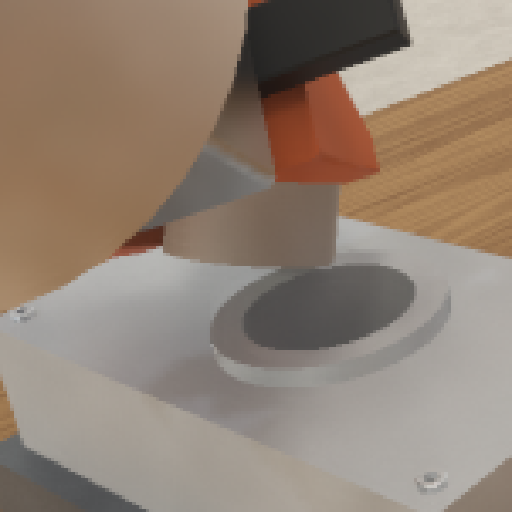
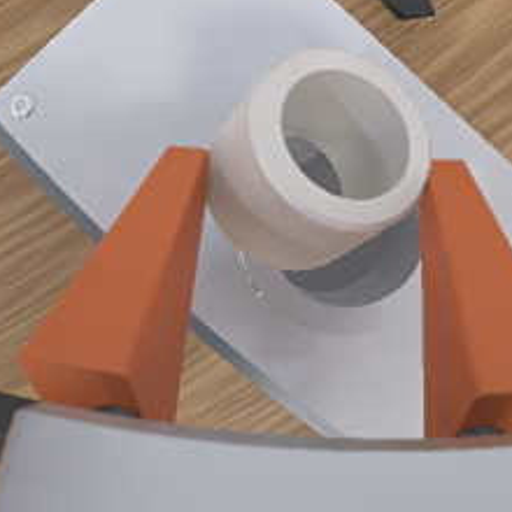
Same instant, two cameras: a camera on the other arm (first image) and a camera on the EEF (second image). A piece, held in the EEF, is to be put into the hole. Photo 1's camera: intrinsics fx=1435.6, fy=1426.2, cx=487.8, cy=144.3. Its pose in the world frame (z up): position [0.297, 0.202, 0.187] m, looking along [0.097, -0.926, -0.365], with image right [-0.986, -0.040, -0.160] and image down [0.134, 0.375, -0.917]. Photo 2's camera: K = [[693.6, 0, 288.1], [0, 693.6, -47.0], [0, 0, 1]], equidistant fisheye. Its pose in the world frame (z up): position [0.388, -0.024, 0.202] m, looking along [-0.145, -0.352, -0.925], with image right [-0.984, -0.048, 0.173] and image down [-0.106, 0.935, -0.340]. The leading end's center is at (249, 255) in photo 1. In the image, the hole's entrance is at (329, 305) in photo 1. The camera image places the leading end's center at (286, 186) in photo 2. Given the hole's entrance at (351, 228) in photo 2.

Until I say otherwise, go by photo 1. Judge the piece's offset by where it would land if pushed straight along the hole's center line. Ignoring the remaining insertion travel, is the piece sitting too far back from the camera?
Yes.
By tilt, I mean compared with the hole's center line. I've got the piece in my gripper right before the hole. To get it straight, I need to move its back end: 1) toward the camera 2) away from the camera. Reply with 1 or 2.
1
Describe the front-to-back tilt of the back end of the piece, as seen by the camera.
Leaning away from the camera
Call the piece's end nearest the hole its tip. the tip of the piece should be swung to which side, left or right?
right
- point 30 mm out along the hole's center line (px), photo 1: (293, 149)
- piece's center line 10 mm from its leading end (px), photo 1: (253, 200)
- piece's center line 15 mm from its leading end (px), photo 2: (324, 153)
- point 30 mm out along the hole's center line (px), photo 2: (404, 235)
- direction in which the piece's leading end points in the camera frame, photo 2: [-0.39, 0.61, 0.69]
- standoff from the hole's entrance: 8.2 mm
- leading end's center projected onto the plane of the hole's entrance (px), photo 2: (279, 187)
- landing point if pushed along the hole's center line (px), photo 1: (259, 295)
